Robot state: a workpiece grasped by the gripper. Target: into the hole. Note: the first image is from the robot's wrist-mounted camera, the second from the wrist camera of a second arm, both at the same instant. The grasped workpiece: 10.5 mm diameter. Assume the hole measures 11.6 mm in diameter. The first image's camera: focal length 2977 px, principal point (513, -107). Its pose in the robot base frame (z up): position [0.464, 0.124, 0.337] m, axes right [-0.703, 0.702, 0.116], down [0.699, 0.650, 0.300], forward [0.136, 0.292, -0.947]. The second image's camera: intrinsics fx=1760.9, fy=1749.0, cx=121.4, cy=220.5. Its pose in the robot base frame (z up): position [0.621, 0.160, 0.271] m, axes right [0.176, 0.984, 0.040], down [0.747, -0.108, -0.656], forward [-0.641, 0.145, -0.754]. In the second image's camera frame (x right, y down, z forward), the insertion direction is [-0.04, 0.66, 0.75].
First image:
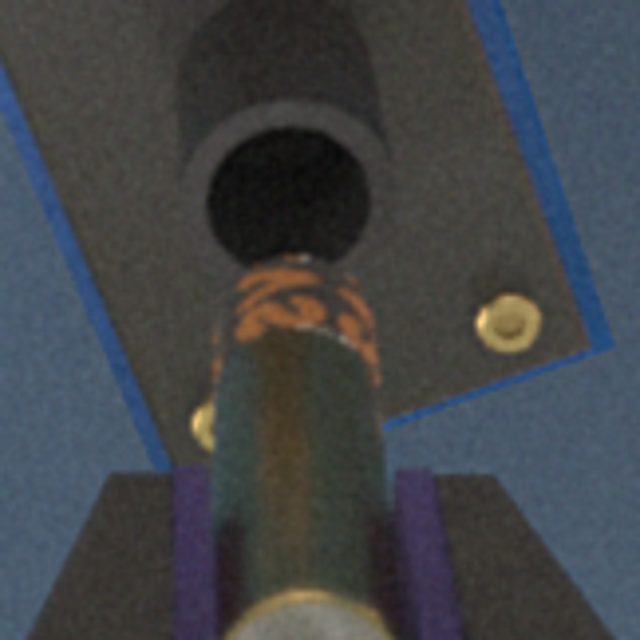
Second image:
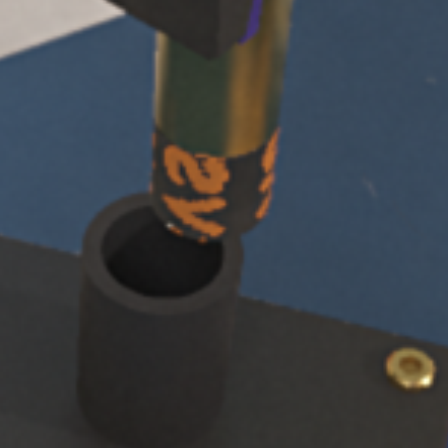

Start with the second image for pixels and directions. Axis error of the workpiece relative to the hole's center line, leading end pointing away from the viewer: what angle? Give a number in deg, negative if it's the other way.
1

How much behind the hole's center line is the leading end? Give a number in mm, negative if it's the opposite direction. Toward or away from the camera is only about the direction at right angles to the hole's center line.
-2.3

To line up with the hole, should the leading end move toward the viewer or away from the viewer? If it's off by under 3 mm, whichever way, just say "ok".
ok
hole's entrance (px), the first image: (289, 202)
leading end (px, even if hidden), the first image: (294, 327)
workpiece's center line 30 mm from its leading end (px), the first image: (302, 551)
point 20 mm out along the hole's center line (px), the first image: (303, 328)
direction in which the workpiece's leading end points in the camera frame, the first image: [-0.09, -0.29, 0.95]
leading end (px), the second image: (210, 198)
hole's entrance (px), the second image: (162, 250)
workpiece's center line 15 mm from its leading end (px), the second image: (219, 79)
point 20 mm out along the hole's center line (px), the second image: (176, 100)
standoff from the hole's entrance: 10.6 mm
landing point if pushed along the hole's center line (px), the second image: (201, 273)
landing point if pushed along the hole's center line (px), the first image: (287, 260)

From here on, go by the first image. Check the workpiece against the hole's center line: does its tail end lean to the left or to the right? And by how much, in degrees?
left, 2°

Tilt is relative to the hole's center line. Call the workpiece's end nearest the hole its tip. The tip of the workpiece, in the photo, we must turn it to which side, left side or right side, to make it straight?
left
